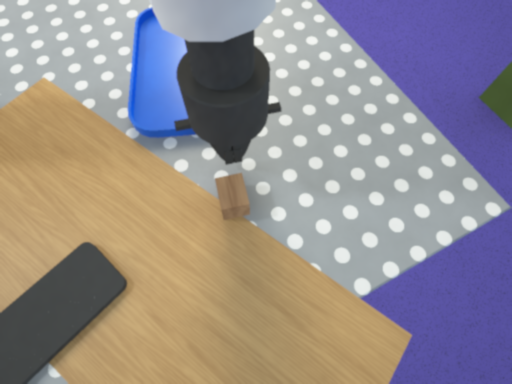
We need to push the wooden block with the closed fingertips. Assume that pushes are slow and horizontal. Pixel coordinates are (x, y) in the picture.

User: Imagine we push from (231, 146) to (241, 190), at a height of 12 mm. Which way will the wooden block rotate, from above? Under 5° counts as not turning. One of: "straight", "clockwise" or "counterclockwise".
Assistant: clockwise
